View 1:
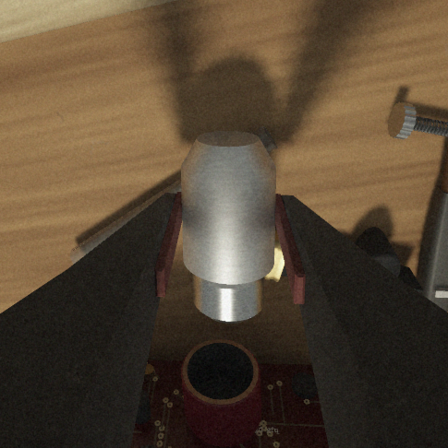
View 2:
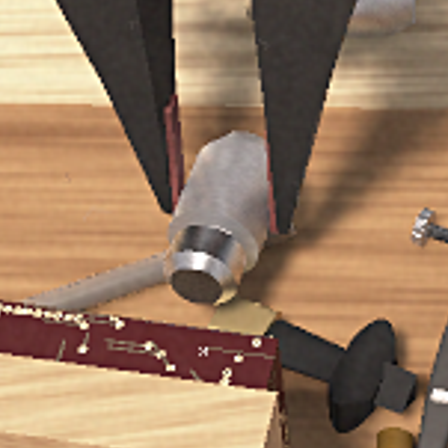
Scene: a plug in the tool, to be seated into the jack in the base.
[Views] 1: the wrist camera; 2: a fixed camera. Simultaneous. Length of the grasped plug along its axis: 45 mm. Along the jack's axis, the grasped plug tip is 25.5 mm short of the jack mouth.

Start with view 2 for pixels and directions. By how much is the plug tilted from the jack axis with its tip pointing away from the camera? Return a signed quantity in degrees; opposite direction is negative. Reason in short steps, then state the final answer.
Tip at (196, 286)
30 mm back along its center line: (231, 196)
If it were straight, that would be at (224, 186)
The difference has a component of 7.2 px away from the camera
At about 2.38 px/mm, that's 7.2 / 2.38 = 3.0 mm
Its tail end leans asin(3.0 / 30) = 6° that way, so its tip points toward the camera
=> -6

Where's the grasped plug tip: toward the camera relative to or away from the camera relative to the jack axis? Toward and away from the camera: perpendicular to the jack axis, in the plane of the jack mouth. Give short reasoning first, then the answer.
View 2: tip at (196, 286), jack at (156, 383)
View 1: tip at (228, 307), jack at (220, 369)
Let g be the gap along the axis, d the offset away from view 2's camera, and s the offset to the right in view 2
s ≈ 2.6 mm
In view 2 it looks 24.3 mm out along the axis: 0.86 g - 0.5 d = 24.3
In view 1 it looks 13.9 mm out along the axis: 0.66 g + 0.74 d + 0.13 s = 13.9
Solving: g = 25.6 mm, d = -4.5 mm
=> toward

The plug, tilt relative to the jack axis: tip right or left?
left

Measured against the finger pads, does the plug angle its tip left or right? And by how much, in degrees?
0 deg
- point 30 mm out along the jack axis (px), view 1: (213, 282)
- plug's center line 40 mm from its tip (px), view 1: (227, 159)
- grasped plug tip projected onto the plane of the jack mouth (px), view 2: (170, 377)
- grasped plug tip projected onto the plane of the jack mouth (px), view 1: (233, 381)
